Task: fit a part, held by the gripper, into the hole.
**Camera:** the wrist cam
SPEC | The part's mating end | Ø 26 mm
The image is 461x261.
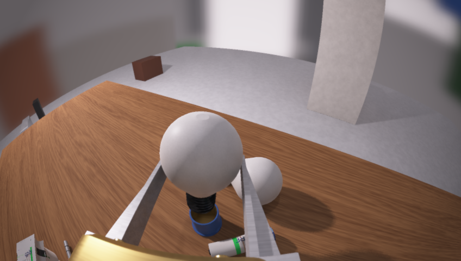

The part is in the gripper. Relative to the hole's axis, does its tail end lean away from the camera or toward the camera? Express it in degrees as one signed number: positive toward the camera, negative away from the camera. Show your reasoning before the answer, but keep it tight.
If it were straight, the part would be seen about 31° from end-on
It's seen about 34° from end-on
Its tail end leans 34 - 31 = 3° away from the camera, so its lower end points toward the camera
Final answer: -3
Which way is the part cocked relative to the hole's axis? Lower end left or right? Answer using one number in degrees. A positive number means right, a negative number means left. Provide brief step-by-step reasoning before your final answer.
Lower end at (201, 202)
50 mm back along its center line: (201, 162)
If it were straight, that would be at (192, 166)
The difference has a component of 9.8 px right
At about 1.43 px/mm, that's 9.8 / 1.43 = 6.9 mm
Its tail end leans asin(6.9 / 50) = 8° that way, so its lower end points left
Final answer: -8
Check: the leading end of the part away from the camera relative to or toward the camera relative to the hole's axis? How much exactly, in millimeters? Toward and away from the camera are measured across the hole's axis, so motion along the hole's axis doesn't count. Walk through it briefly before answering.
Lower end at (201, 202), hole at (203, 211)
Gap along the axis ≈ 18.6 mm
Pushed straight in, it lands at (203, 211)
Its miss has a component of 0.1 px away from the camera
Scale that way ≈ 0.88 px/mm
Offset = 0.1 / 0.88 = 0.1 mm
Final answer: 0.1 mm away
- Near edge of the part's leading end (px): (204, 213)
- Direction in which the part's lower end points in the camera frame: [-0.12, 0.84, 0.52]
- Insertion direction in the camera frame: [0.00, 0.80, 0.60]
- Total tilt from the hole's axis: 8 deg
